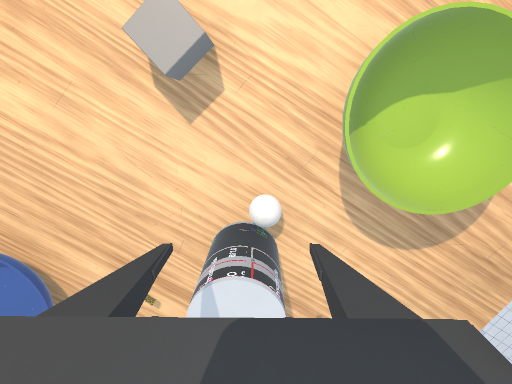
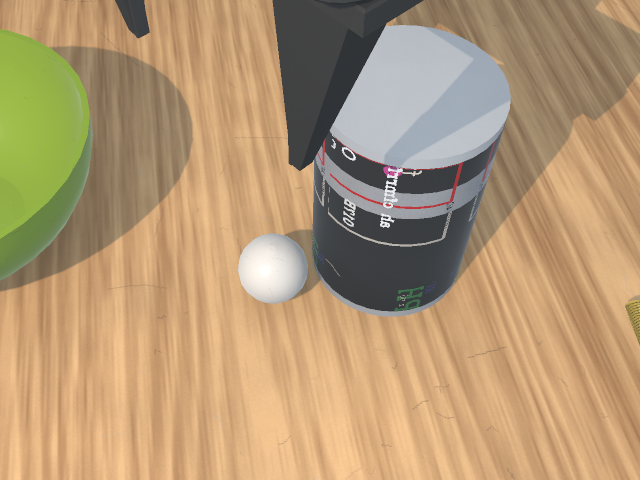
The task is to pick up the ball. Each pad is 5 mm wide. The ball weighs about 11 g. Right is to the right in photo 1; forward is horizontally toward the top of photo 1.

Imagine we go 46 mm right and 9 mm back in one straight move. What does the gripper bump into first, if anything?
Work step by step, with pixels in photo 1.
Path of the gripper's tip: (240, 246) to (330, 263)
Height above the table: 154 mm to 154 mm
Nothing is in the way.
Answer: Nothing
